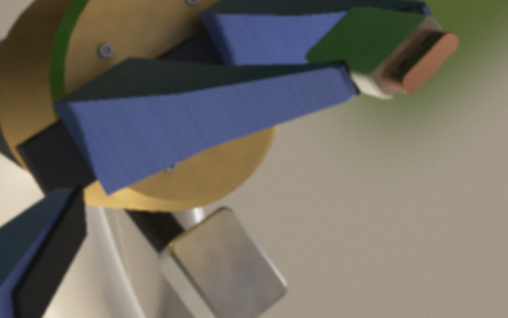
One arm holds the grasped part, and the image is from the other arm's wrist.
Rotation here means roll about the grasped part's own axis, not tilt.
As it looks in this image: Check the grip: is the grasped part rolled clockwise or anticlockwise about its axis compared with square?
anticlockwise
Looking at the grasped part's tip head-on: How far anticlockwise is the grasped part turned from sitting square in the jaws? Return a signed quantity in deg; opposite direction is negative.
15
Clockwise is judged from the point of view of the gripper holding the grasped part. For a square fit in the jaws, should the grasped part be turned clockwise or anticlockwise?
anticlockwise
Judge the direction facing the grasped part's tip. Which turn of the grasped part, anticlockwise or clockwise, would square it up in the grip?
clockwise
